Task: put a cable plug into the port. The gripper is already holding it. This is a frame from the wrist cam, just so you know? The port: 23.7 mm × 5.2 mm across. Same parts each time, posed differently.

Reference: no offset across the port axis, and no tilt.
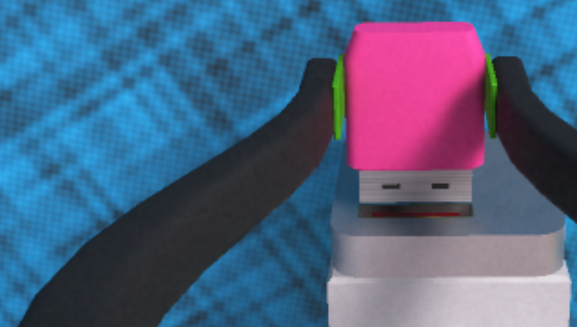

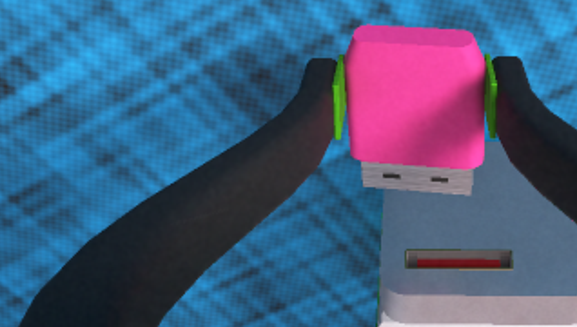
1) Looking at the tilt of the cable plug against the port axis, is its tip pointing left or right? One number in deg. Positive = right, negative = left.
0.9
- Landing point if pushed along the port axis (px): (418, 249)
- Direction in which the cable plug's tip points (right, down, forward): [0.03, 0.85, 0.52]

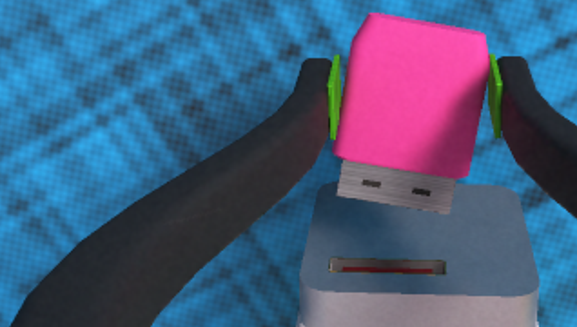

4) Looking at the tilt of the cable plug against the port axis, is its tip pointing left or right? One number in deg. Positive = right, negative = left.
-9.0
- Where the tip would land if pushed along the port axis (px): (391, 259)
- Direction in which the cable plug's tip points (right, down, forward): [-0.18, 0.97, 0.15]

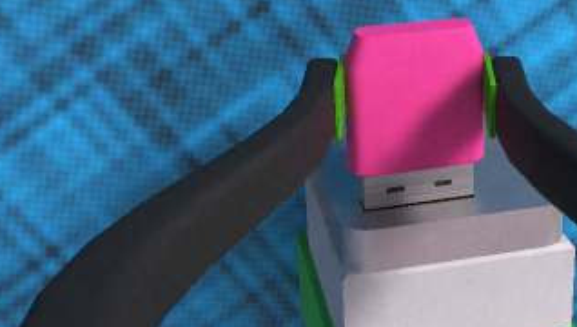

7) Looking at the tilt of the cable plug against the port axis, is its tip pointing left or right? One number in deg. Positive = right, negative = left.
0.4
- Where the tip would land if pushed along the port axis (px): (416, 198)
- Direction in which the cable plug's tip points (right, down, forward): [0.02, 0.95, 0.32]

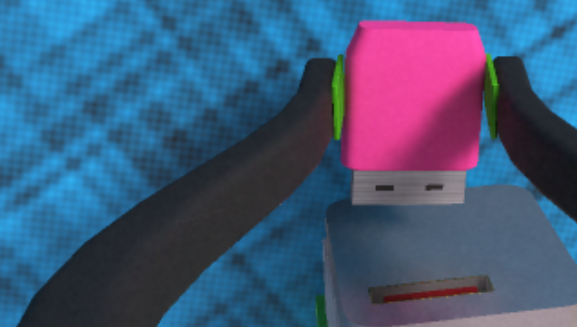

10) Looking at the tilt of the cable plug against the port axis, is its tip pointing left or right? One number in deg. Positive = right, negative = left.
-4.2
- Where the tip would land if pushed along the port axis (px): (407, 247)
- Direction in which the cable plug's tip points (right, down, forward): [-0.06, 0.96, 0.27]

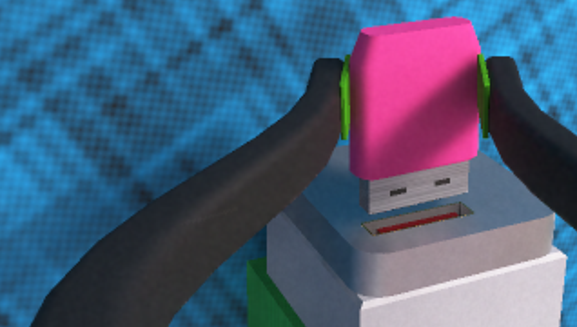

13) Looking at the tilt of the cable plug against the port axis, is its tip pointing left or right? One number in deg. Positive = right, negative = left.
2.0
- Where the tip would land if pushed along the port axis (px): (413, 214)
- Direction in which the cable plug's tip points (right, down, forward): [-0.01, 0.96, 0.28]

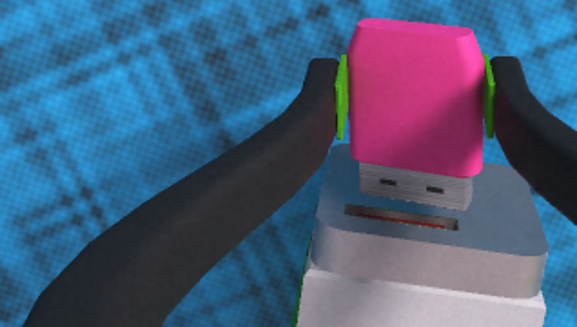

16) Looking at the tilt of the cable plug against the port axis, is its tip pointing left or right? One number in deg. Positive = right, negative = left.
9.1
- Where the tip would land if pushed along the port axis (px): (412, 218)
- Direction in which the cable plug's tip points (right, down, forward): [0.01, 0.95, 0.32]

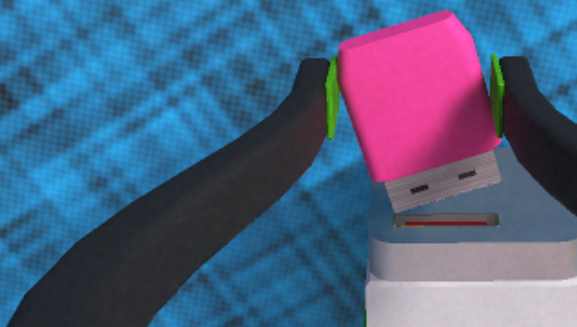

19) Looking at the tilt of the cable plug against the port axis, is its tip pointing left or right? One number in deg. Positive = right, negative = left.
16.0
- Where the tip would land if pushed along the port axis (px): (447, 252)
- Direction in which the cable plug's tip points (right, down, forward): [0.29, 0.90, 0.32]
